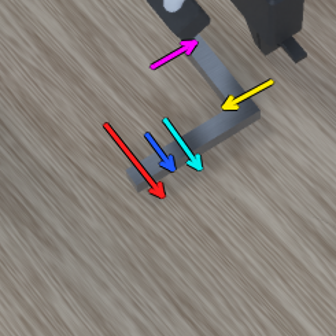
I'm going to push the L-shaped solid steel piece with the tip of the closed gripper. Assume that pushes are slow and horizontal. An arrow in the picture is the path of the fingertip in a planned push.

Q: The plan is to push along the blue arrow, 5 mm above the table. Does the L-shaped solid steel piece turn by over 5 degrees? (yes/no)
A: yes
